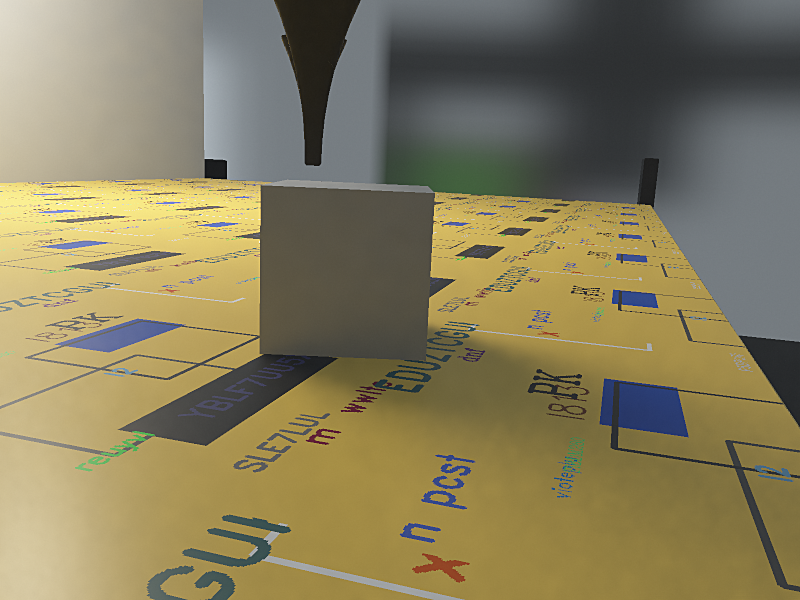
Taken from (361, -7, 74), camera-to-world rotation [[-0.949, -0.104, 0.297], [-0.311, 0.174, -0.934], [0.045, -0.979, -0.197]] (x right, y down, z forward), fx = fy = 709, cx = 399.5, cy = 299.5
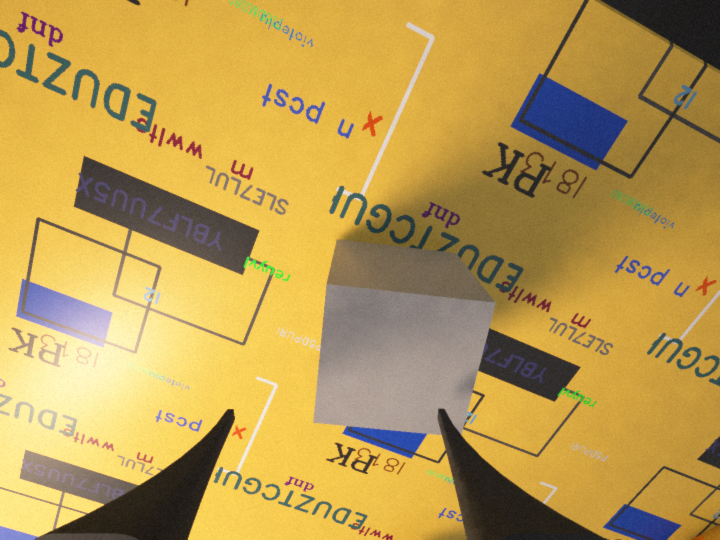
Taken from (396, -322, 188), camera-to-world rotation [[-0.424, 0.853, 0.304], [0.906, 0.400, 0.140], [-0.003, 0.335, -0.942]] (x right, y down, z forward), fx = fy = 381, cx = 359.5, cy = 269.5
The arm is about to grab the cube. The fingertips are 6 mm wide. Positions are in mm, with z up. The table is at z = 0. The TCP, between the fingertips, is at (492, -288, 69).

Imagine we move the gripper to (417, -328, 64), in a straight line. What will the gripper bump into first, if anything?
Nothing

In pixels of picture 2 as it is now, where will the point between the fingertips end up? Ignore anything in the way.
(318, 186)

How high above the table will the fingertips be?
64 mm

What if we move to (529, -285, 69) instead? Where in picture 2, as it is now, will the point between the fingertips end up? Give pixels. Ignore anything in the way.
(305, 483)

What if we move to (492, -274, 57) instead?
(366, 404)

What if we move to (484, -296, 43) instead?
(328, 353)

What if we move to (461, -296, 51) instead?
(351, 318)

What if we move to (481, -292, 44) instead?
(340, 352)
